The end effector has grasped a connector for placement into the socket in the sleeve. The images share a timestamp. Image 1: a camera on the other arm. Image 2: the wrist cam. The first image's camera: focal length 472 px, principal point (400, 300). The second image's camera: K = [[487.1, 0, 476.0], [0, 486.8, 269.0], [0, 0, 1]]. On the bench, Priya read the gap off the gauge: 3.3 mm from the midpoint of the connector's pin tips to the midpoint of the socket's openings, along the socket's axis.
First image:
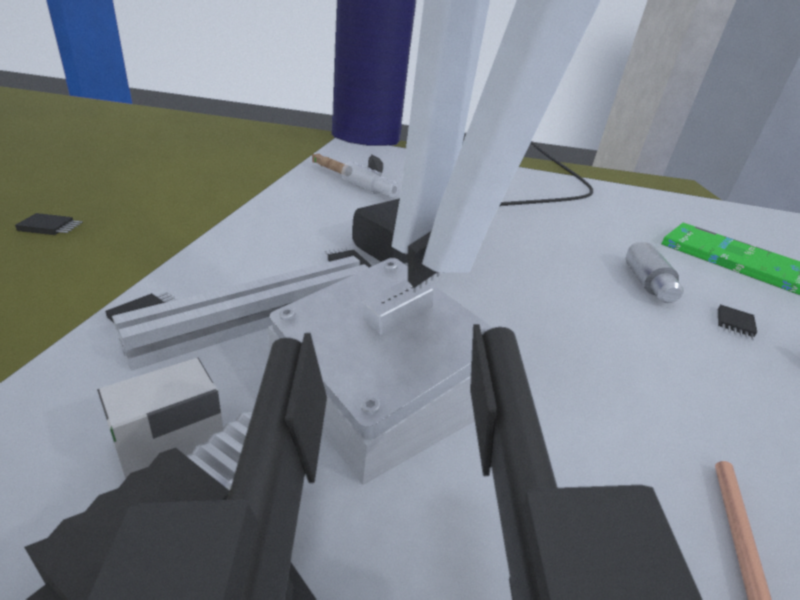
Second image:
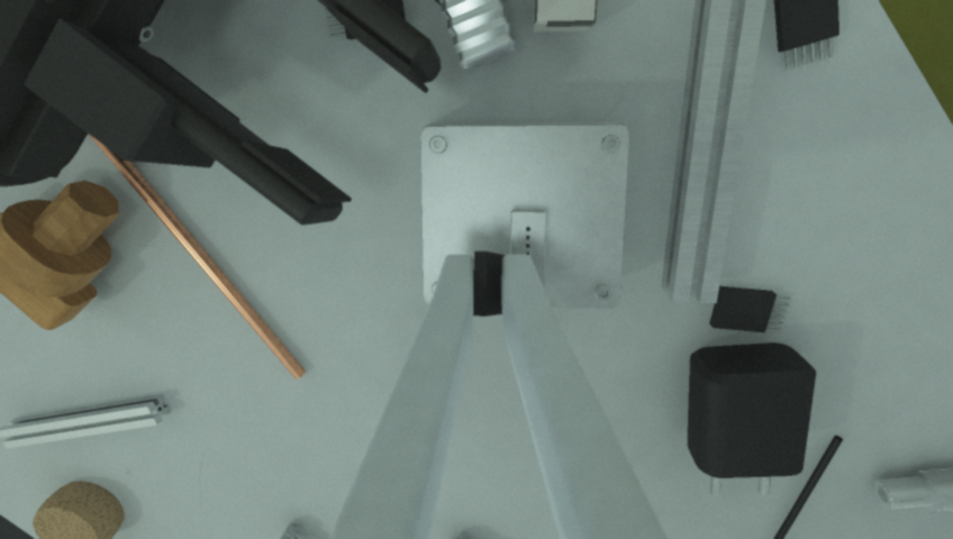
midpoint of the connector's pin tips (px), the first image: (429, 281)
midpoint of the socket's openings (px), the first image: (398, 294)
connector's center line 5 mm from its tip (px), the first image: (429, 273)
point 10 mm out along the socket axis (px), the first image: (396, 270)
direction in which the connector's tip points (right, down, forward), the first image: [0.01, 0.49, 0.87]
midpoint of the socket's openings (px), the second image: (527, 250)
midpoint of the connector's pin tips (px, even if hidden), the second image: (511, 284)
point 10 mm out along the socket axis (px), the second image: (528, 255)
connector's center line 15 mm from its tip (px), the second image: (494, 284)
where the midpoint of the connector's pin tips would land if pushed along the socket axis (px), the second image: (511, 282)
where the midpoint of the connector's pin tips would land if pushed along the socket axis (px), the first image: (429, 289)
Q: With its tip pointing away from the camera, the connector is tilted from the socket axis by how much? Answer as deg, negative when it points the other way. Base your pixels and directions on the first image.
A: 21
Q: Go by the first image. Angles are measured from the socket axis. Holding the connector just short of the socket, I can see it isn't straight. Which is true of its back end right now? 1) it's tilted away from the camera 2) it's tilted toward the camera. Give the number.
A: 2
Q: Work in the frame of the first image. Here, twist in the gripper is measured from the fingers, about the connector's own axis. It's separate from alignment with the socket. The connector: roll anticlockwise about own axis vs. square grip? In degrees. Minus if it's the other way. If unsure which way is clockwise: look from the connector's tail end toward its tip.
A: -3
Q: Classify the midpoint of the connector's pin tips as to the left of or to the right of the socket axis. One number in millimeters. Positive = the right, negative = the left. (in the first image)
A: 10.7
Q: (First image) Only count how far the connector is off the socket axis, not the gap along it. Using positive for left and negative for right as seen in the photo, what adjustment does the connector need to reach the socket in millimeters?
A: +10.7 mm
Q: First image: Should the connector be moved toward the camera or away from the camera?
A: toward the camera
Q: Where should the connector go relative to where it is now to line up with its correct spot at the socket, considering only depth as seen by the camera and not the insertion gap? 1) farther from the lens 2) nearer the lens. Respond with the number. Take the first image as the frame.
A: 2
